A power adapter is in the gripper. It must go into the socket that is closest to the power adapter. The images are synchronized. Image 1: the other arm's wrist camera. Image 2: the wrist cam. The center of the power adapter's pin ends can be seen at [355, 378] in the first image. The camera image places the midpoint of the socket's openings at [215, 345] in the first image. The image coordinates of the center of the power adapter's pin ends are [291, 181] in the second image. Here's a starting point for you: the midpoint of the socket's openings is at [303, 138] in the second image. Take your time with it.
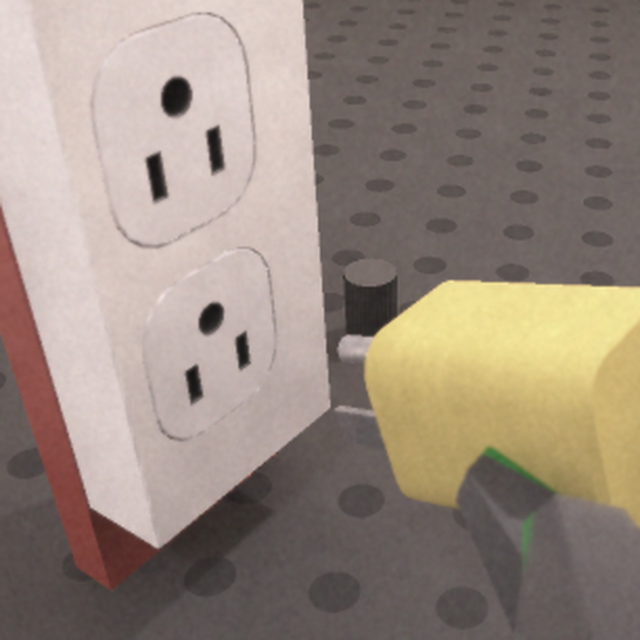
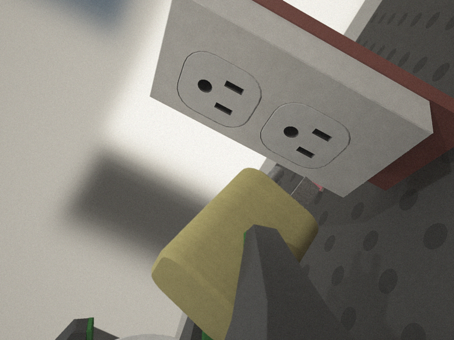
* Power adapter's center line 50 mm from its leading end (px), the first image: [616, 412]
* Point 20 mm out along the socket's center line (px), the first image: [299, 383]
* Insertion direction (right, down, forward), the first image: [-0.84, -0.35, 0.43]
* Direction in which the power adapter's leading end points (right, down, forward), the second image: [0.58, -0.56, 0.60]
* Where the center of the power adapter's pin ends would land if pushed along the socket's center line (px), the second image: [304, 129]
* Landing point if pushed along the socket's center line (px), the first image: [232, 323]
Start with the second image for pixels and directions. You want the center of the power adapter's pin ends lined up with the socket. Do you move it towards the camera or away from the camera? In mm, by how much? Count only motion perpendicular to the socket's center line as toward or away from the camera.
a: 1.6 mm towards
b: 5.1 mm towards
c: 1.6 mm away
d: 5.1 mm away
d
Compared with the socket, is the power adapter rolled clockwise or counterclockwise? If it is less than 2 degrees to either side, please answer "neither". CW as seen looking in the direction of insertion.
neither
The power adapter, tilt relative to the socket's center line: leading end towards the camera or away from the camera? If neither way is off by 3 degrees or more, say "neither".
Away
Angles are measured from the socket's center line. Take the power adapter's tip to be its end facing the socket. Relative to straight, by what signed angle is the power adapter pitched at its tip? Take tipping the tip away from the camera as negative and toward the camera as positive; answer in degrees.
-5.8°
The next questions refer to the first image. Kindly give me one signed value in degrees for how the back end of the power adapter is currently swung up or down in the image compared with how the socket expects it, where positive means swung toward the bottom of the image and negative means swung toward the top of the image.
-11.8°
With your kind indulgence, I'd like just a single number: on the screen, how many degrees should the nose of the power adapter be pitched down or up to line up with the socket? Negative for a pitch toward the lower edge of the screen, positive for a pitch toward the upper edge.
+11.8°
